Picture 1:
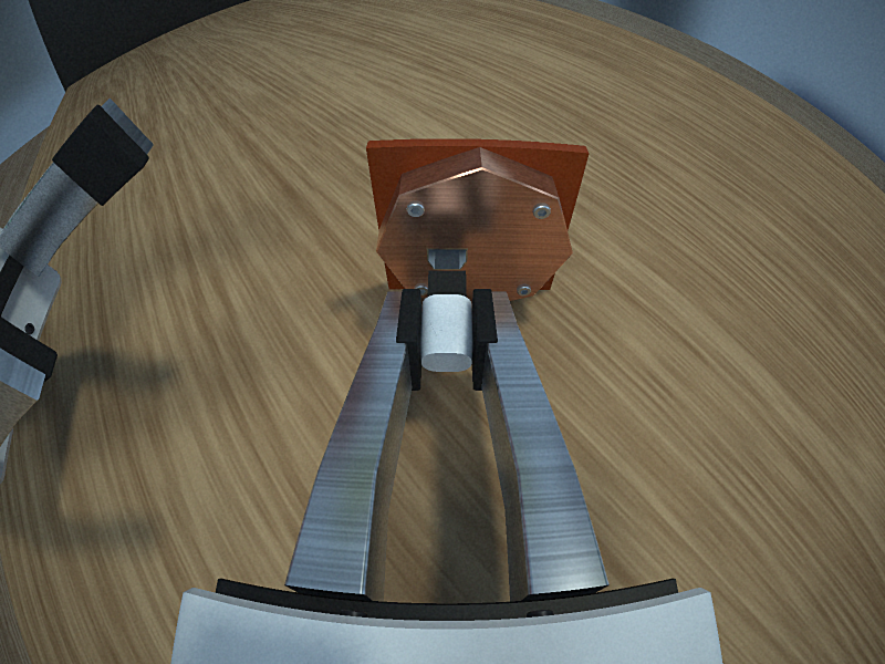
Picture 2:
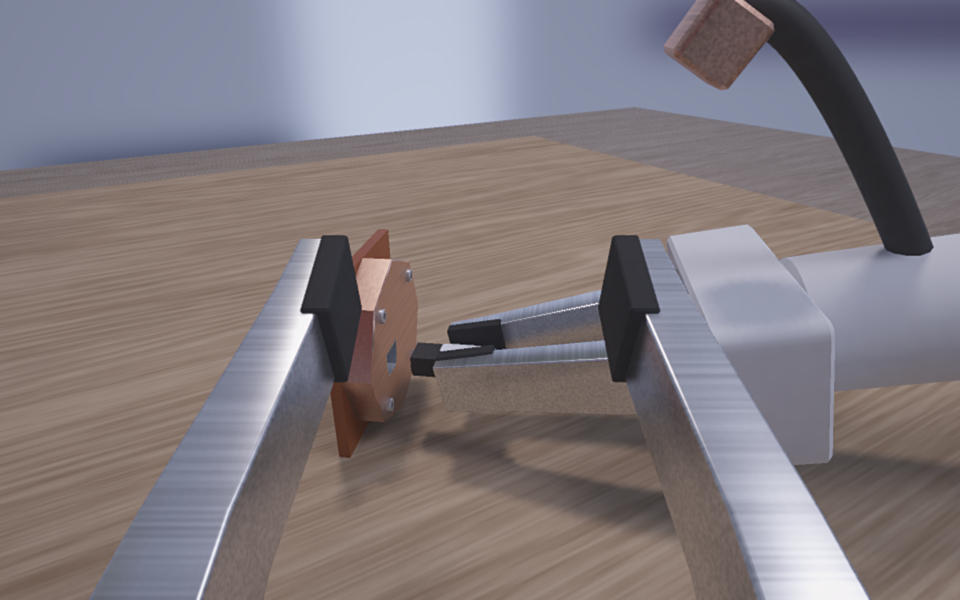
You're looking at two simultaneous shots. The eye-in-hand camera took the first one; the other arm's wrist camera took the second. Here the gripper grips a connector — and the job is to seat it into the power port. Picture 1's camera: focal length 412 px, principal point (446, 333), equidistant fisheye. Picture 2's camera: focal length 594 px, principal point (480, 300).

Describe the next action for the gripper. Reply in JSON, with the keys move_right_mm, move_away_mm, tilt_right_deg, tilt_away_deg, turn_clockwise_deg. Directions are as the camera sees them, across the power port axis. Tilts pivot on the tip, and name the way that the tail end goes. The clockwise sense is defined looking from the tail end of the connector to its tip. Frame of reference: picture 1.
{"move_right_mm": 0.0, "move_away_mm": 0.0, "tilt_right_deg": 0, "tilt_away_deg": 0, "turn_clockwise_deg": 0}
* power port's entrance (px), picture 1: (447, 259)
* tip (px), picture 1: (447, 279)
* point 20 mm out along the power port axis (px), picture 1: (447, 299)
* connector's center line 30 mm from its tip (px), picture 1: (446, 347)
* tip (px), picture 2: (414, 359)
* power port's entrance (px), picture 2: (392, 358)
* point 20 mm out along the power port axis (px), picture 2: (435, 361)
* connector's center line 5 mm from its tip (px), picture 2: (425, 360)
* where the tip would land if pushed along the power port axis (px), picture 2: (392, 358)
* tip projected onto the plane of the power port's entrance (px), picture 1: (447, 259)
